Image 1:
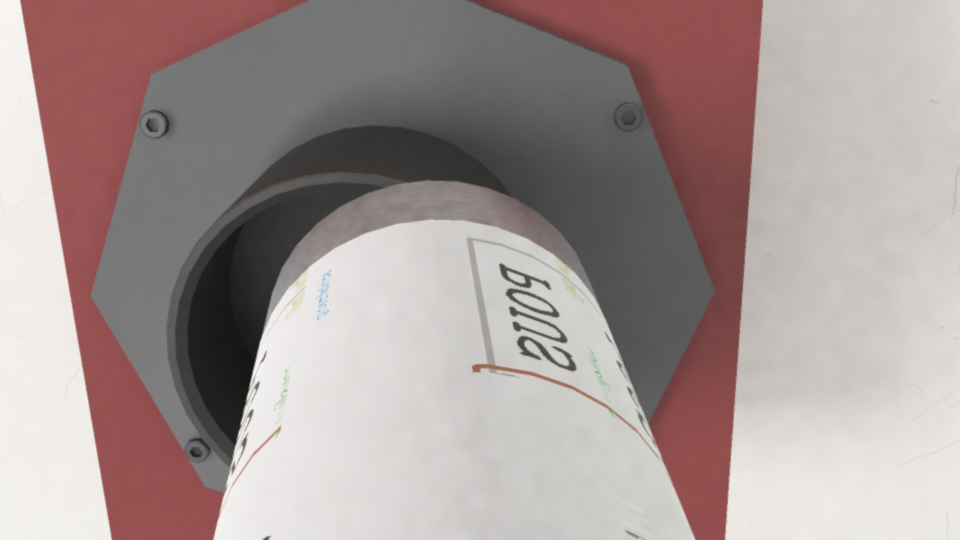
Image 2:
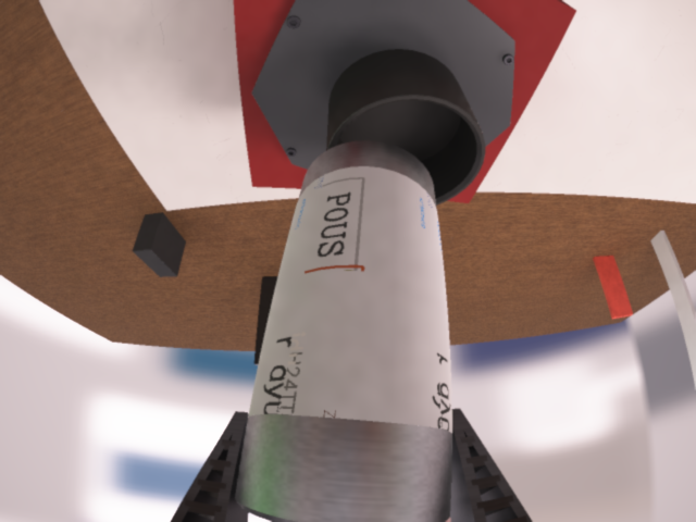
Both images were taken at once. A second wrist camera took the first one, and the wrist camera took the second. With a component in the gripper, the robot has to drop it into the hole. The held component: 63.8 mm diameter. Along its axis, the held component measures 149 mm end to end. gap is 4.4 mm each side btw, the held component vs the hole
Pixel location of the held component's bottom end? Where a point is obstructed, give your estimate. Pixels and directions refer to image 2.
(368, 193)
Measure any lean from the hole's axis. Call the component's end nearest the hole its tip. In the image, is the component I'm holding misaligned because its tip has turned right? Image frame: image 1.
No
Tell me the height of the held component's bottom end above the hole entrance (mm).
12.2 mm
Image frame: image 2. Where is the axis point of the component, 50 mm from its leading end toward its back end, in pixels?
(362, 278)
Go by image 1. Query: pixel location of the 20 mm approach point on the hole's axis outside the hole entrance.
(337, 399)
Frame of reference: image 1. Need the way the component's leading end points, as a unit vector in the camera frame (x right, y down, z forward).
[-0.08, -0.43, 0.90]
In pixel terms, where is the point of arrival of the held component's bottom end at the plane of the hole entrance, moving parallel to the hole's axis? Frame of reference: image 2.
(367, 175)
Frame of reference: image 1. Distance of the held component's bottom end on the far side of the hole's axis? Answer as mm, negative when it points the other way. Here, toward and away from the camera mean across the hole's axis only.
-16.5
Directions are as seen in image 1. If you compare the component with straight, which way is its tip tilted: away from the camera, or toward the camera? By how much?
Toward the camera, 4 degrees
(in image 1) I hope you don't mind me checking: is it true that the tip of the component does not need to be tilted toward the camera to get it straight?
Yes
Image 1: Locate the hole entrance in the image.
(353, 356)
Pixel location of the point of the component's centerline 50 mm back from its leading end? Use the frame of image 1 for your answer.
(445, 488)
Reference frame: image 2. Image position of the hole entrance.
(407, 163)
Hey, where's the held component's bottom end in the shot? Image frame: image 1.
(433, 329)
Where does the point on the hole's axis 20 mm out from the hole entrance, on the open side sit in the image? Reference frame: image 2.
(413, 193)
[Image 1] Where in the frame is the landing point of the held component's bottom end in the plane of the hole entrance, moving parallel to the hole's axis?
(438, 306)
